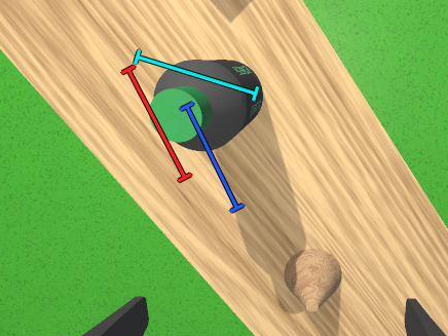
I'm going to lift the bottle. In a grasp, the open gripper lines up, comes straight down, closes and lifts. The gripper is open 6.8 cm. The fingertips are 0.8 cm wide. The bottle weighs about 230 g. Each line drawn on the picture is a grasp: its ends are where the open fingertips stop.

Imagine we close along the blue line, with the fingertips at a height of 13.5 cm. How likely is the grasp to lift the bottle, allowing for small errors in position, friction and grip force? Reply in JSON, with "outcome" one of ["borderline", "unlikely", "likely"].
{"outcome": "unlikely"}
